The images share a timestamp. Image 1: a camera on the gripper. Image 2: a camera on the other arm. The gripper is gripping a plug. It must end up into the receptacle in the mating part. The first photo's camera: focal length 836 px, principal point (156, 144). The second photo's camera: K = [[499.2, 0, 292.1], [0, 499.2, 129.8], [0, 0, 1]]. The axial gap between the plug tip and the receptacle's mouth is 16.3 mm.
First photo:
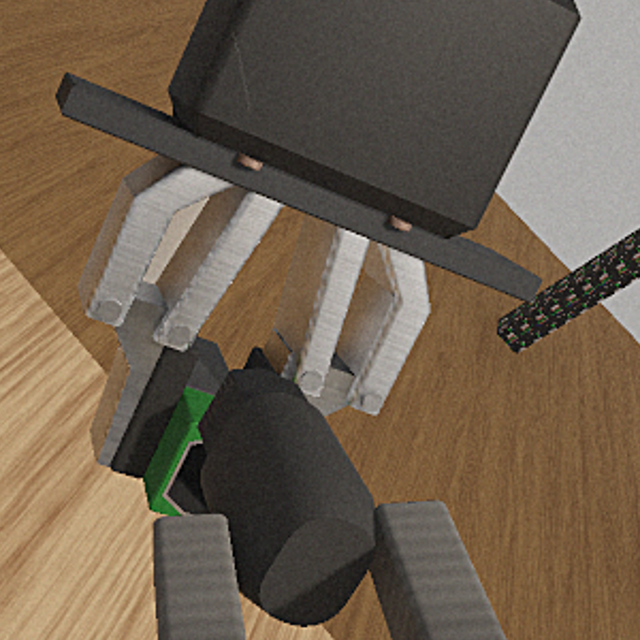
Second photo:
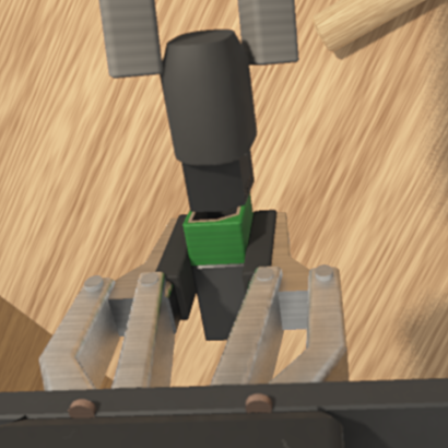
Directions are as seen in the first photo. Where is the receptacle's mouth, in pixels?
(207, 478)
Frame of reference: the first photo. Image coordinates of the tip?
(243, 409)
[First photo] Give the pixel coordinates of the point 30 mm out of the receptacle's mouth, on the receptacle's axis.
(246, 596)
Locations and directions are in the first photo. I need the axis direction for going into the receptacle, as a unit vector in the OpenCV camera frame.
[-0.15, -0.25, 0.96]
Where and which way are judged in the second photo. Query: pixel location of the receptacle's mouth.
(218, 204)
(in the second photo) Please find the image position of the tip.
(225, 193)
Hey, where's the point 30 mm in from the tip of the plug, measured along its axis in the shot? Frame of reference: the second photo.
(206, 70)
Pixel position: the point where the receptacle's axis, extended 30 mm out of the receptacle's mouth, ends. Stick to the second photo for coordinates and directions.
(202, 108)
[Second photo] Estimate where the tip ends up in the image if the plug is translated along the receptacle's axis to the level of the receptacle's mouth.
(234, 251)
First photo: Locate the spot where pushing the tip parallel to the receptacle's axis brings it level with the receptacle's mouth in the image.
(221, 361)
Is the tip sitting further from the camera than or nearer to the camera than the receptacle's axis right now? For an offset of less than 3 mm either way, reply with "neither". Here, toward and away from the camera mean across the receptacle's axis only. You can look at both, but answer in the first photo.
Nearer
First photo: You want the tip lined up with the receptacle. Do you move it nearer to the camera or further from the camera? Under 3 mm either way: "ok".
Further
